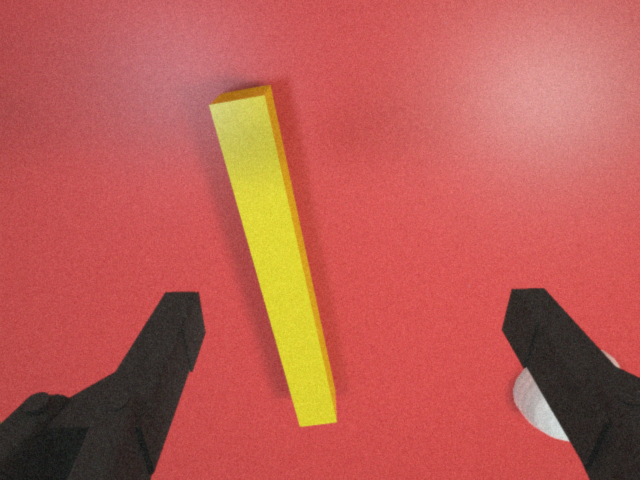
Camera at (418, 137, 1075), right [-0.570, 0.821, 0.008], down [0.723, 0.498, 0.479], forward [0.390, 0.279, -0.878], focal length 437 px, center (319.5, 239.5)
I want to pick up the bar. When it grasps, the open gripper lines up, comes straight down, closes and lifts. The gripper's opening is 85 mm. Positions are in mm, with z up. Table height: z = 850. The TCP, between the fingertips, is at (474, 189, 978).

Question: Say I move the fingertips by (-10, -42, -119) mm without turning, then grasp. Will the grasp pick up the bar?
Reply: Yes
